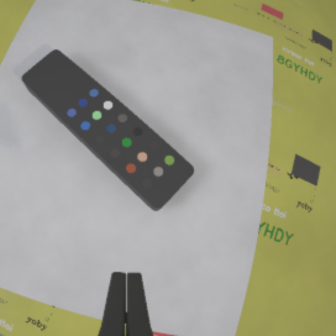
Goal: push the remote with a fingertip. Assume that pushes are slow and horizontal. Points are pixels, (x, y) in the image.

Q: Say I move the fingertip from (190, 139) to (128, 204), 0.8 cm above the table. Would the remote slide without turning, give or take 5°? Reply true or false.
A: false
